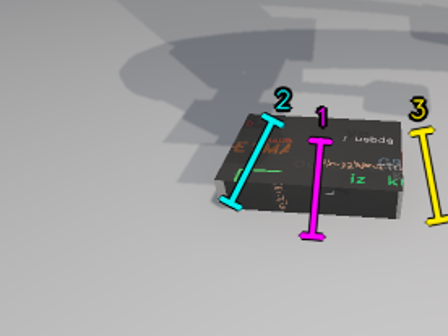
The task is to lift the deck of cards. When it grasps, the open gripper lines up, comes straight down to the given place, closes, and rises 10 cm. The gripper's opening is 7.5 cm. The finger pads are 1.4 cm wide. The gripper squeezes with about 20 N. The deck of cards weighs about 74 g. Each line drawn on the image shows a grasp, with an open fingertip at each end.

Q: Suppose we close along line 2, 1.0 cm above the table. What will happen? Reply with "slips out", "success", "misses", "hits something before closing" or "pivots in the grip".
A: success
